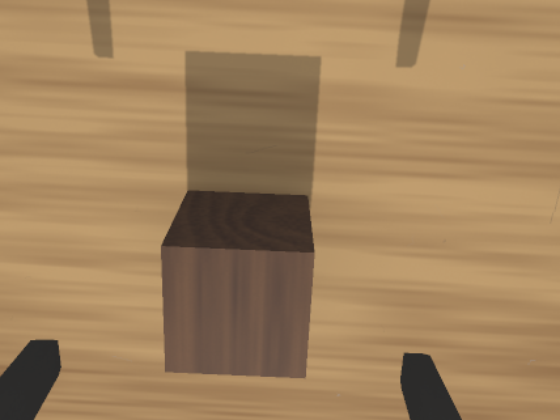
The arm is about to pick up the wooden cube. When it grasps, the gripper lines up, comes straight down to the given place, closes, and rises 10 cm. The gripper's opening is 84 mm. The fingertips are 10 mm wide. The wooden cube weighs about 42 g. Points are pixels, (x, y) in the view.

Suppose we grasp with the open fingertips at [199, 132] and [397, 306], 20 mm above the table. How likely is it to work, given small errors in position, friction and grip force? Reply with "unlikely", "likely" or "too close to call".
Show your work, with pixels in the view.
Way in: clear.
The fingers overlap it by 21 mm from their tips.
They meet a corner or a slope.
That's too steep for friction to hold.
Answer: unlikely
